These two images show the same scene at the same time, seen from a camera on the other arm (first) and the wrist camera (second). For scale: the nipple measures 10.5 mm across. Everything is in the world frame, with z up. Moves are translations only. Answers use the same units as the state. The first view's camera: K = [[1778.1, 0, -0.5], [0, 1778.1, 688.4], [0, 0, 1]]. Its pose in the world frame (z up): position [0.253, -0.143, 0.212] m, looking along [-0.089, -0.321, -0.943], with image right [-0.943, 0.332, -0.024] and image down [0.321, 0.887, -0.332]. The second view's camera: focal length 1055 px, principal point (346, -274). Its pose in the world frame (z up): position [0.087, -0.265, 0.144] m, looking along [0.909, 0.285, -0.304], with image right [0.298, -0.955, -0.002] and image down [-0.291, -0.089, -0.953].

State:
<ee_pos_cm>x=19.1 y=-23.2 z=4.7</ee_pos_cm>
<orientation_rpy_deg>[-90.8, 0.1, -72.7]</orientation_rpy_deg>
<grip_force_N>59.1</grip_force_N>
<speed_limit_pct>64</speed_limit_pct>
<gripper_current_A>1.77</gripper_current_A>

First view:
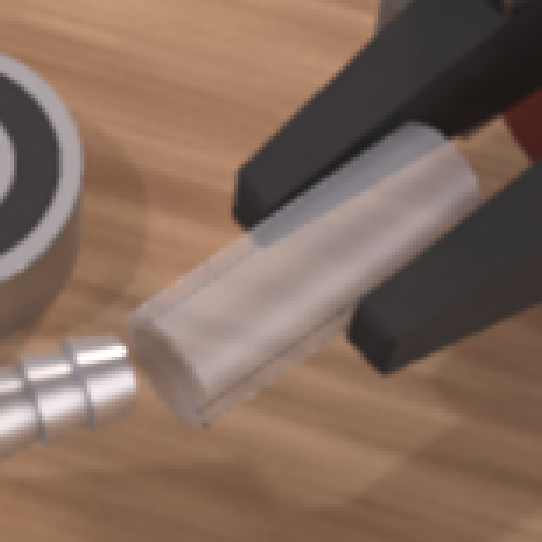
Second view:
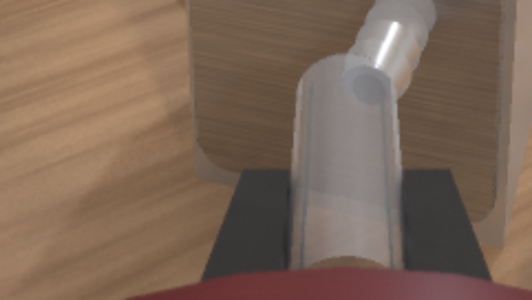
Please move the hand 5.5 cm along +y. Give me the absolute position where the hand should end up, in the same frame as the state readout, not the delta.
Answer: x=19.1 y=-17.7 z=4.7
